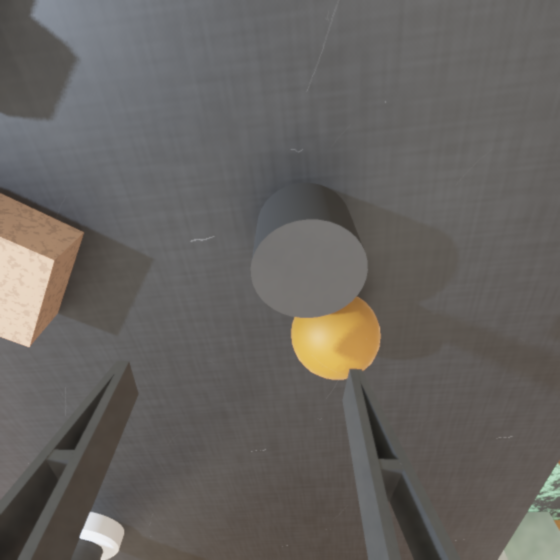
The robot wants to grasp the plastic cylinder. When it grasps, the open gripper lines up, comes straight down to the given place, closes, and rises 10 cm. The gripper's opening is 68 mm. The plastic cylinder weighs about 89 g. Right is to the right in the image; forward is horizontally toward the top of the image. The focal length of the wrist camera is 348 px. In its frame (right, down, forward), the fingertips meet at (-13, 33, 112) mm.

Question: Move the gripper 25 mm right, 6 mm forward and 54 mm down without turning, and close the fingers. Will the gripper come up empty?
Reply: Yes
